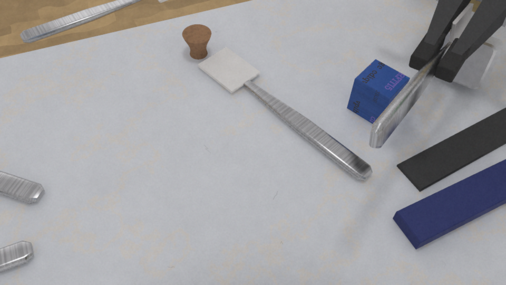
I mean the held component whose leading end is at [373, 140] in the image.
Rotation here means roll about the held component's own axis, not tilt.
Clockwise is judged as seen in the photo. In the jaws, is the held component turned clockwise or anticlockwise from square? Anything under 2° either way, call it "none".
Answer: Anticlockwise
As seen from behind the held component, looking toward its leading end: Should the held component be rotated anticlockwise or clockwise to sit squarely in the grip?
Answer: Anticlockwise
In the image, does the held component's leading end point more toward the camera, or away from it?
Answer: Toward
